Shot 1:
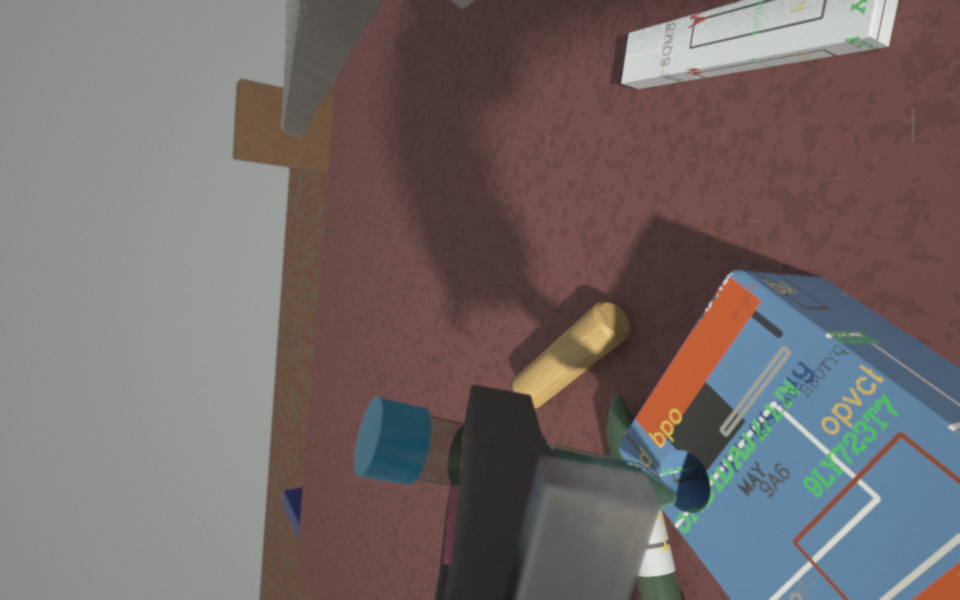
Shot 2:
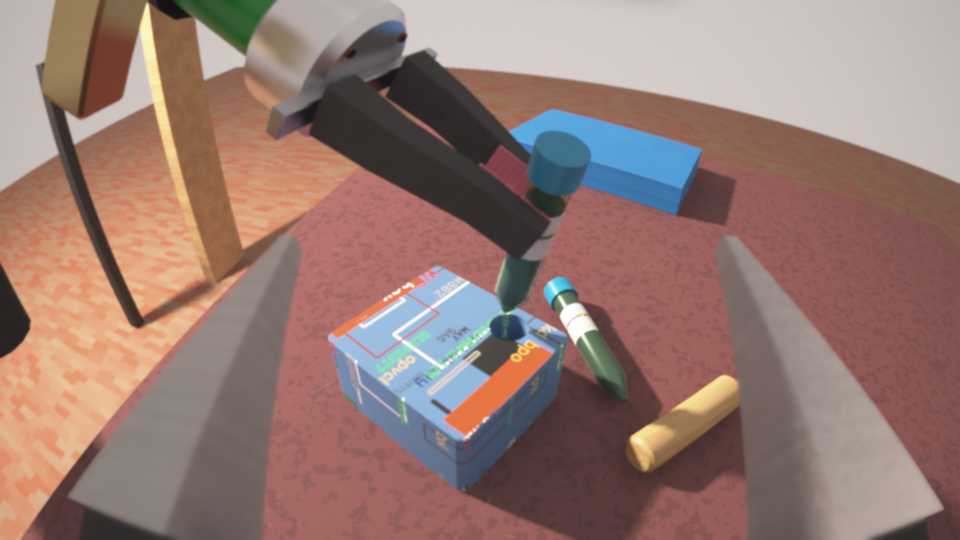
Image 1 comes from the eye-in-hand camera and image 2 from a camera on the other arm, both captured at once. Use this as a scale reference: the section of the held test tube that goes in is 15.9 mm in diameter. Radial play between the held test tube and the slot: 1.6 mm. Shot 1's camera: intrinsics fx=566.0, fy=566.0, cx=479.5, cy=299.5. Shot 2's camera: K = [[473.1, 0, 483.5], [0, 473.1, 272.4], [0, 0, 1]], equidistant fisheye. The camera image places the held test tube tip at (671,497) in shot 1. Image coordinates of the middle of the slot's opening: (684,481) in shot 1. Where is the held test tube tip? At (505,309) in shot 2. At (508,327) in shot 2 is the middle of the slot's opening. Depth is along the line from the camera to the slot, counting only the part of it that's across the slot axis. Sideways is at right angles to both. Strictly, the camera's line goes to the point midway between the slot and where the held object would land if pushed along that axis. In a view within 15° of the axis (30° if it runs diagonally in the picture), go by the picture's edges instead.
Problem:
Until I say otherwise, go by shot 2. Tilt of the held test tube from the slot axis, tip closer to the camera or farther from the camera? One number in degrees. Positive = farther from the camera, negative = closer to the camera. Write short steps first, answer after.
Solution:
If it were straight, the held test tube would be seen about 49° from end-on
It's seen about 35° from end-on
Its tail end leans 49 - 35 = 14° closer to the camera, so its tip points farther from the camera
Answer: 14

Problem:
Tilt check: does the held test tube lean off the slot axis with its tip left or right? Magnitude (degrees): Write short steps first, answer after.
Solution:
Tip at (505,309)
50 mm back along its center line: (530,241)
If it were straight, that would be at (513,218)
The difference has a component of 19.2 px right
At about 2.49 px/mm, that's 19.2 / 2.49 = 7.7 mm
Its tail end leans asin(7.7 / 50) = 9° that way, so its tip points left
Answer: left, 9 degrees

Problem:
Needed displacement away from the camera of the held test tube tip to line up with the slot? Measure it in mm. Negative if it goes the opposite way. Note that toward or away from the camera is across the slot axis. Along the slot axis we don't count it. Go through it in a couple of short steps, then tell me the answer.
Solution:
Shot 2: tip at (505,309), slot at (508,327)
Shot 1: tip at (671,497), slot at (684,481)
Let g be the gap along the axis, d the offset away from shot 2's camera, and s the offset to the right in shot 2
s ≈ -2.1 mm
In shot 2 it looks 8.1 mm out along the axis: 0.73 g + 0.68 d = 8.1
In shot 1 it looks 3.7 mm across the axis (down is positive): 0.9 d - 0.44 s = 3.7
Solving: g = 8.2 mm, d = 3.1 mm
Answer: -3.1
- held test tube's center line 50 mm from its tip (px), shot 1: (532,469)
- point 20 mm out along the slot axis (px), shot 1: (639,491)
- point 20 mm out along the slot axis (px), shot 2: (511,295)
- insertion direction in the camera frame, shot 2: [-0.03, 0.80, 0.60]
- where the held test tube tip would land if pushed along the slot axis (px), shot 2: (504,322)
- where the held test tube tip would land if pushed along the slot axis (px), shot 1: (689,493)
